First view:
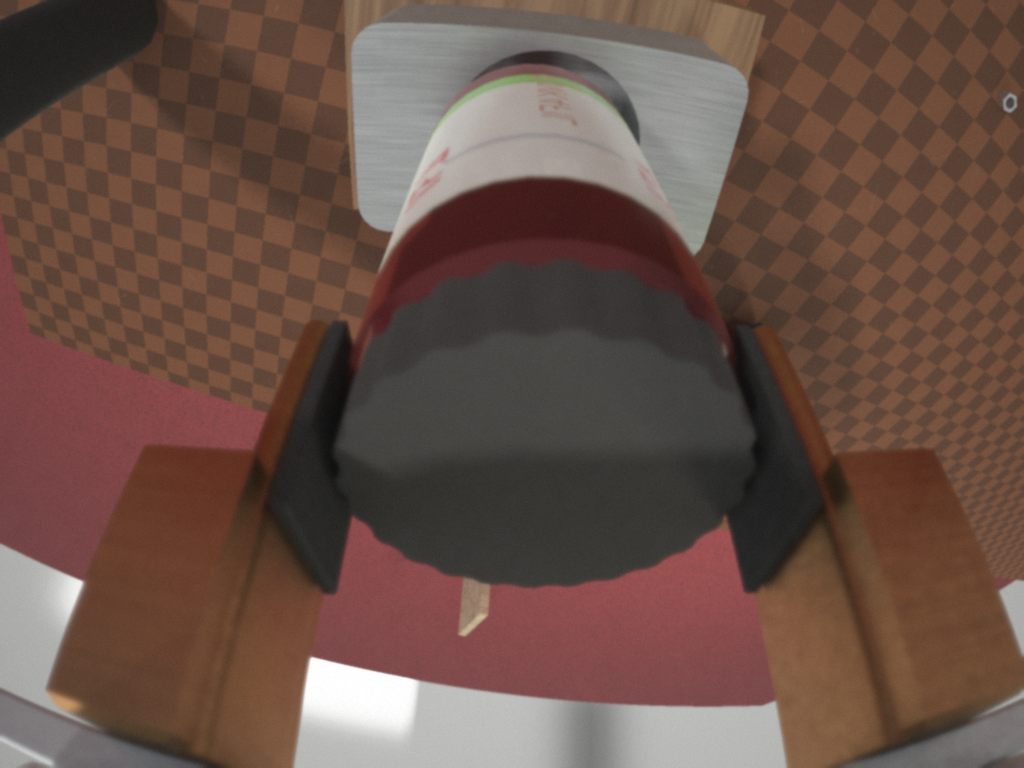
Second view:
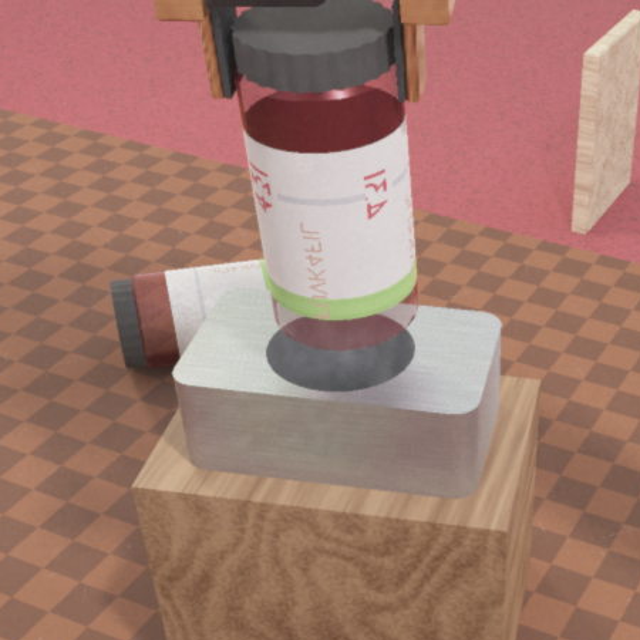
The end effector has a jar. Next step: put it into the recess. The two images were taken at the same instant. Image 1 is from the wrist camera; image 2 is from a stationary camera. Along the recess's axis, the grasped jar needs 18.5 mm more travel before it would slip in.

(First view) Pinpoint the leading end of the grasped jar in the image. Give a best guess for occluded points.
(531, 158)
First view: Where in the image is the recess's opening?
(544, 141)
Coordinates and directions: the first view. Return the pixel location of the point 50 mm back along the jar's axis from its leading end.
(536, 246)
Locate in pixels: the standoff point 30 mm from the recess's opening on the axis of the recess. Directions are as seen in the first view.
(545, 182)
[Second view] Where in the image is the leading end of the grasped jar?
(347, 311)
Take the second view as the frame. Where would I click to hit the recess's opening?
(341, 348)
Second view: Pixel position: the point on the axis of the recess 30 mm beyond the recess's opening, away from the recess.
(336, 281)
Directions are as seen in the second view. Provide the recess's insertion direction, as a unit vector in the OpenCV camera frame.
[-0.03, 0.75, 0.66]
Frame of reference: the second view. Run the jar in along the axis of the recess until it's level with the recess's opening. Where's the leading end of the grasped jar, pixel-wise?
(350, 352)
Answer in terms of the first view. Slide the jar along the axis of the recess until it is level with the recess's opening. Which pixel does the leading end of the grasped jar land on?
(532, 135)
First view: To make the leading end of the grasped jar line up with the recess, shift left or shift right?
Right
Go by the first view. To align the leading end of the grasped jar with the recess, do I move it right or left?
Right
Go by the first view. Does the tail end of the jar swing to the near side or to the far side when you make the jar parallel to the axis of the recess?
Far side
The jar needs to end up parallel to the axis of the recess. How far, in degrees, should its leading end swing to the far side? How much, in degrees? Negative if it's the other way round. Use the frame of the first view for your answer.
-2.0
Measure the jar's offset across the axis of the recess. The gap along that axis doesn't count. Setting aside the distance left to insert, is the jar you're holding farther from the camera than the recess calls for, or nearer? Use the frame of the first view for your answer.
Nearer
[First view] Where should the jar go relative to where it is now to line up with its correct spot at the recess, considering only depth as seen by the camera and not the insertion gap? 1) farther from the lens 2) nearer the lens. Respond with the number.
1
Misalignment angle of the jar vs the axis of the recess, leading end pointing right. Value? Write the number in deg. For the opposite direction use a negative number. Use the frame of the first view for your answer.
-2.0
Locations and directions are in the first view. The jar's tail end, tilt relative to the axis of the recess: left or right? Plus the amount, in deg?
Right, 2.0°
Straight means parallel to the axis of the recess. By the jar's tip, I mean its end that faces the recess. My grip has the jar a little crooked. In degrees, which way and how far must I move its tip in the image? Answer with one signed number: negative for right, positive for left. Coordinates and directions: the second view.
2.3°
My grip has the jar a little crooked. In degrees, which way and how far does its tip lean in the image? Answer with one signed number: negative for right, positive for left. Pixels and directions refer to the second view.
-2.3°
